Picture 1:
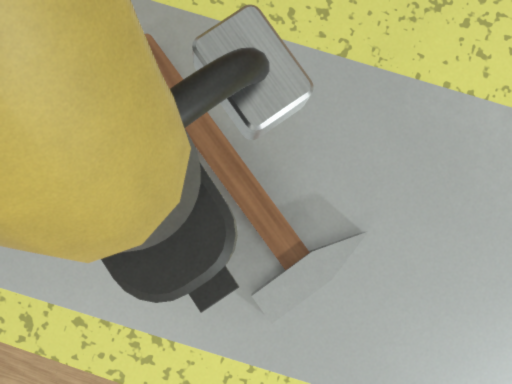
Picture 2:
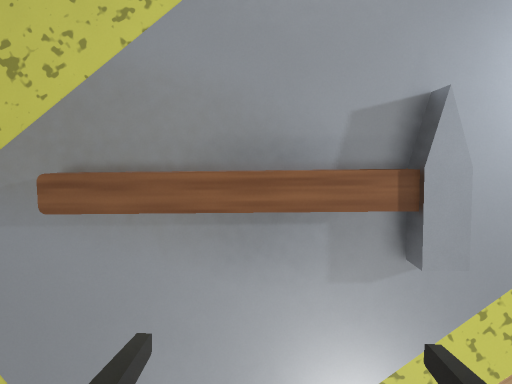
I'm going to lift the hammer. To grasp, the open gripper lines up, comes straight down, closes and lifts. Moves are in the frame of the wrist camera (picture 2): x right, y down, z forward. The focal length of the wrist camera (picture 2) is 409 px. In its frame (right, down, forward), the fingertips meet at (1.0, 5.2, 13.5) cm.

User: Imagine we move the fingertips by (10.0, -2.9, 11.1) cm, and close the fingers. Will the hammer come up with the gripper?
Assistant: Yes.

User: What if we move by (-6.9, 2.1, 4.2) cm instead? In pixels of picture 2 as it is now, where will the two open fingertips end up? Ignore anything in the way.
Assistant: (18, 354) and (224, 362)

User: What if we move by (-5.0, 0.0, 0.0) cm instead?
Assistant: (3, 342) and (273, 352)

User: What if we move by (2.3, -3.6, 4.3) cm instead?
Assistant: (228, 223) and (435, 230)

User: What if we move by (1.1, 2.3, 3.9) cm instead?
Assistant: (202, 361) and (413, 370)

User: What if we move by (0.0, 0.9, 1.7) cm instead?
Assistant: (163, 351) and (405, 360)

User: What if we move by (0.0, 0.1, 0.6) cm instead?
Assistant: (156, 337) and (416, 347)
